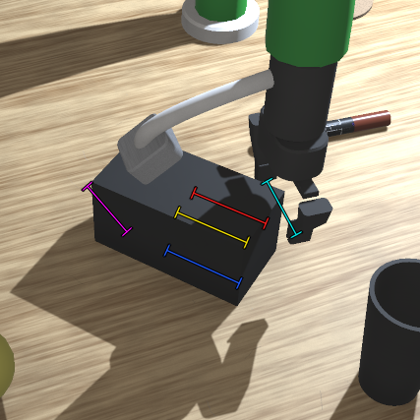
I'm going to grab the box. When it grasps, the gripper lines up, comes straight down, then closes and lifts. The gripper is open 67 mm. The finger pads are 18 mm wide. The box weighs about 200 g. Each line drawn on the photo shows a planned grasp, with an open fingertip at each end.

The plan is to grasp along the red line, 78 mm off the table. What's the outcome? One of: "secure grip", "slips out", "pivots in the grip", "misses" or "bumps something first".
misses
